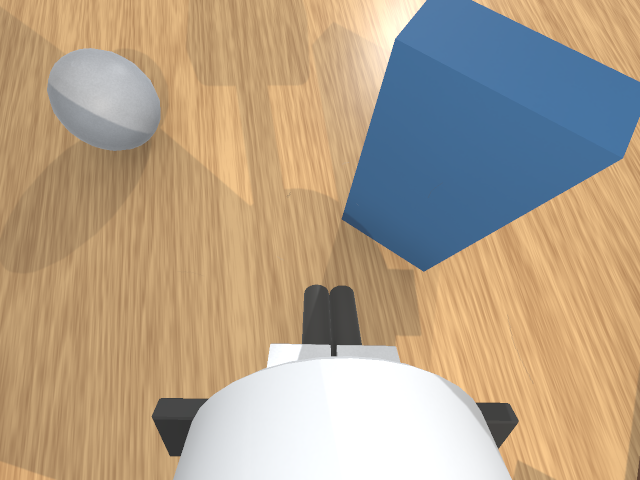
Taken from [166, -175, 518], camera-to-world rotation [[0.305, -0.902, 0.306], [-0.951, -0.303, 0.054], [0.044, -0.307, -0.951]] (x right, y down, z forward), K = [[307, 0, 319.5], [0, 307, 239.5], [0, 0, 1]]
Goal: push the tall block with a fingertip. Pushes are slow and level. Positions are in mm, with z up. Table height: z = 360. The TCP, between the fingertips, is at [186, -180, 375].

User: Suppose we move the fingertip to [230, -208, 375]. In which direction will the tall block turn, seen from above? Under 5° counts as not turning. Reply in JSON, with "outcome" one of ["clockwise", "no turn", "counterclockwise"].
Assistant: {"outcome": "counterclockwise"}

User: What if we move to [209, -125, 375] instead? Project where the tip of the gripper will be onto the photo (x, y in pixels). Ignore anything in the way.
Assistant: [237, 219]

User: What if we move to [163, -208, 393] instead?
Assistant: [385, 374]

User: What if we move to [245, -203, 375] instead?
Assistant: [406, 203]
